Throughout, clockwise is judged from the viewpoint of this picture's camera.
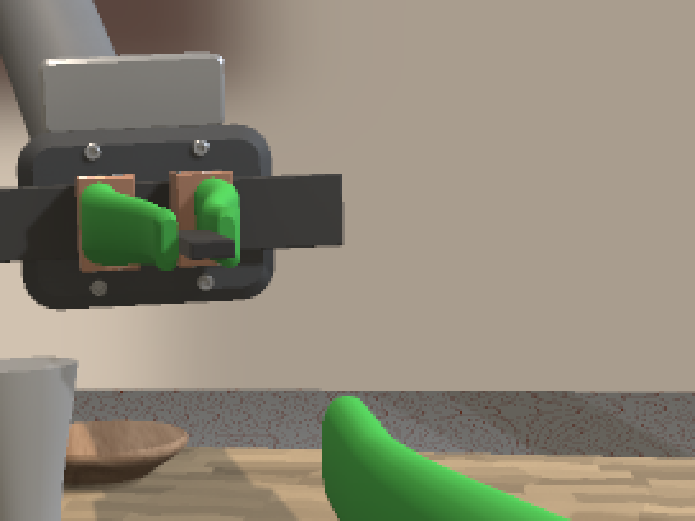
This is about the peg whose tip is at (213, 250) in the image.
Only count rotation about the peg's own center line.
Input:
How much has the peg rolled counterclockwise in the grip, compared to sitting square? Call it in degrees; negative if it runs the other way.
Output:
0
